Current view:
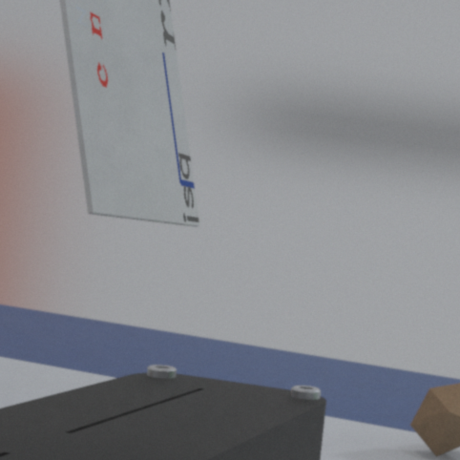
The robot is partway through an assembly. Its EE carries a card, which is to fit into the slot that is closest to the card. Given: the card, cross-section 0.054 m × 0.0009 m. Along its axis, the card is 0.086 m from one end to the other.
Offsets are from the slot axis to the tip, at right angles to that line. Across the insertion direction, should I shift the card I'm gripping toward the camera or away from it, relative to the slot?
I should shift it away from the camera.
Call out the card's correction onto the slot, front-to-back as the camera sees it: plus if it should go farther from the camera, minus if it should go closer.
+4.6 mm
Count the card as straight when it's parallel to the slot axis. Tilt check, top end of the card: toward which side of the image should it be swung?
Right
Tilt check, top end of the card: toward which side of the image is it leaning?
Left
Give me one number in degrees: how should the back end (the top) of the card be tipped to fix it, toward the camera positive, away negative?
+7.4°
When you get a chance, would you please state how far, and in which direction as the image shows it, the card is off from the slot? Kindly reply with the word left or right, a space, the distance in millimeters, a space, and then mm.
left 1.9 mm
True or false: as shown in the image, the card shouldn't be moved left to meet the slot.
True
